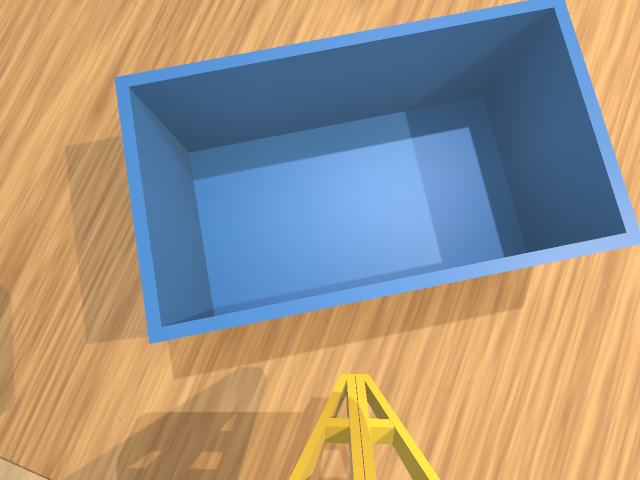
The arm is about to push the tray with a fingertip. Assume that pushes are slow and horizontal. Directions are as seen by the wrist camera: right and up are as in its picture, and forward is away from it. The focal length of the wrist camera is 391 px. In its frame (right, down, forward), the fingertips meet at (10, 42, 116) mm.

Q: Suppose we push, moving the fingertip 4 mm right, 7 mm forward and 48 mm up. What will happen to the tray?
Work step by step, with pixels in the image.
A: The push goes from (354, 381) to (365, 219).
In the image, it goes mostly up.
The center of mass is at (358, 189). Projected to the push's height, it's at (366, 167).
The push's line passes through the center of mass.
Pushing up, through the center of mass, slides it with almost no turn.
Answer: It slides along with almost no turn.
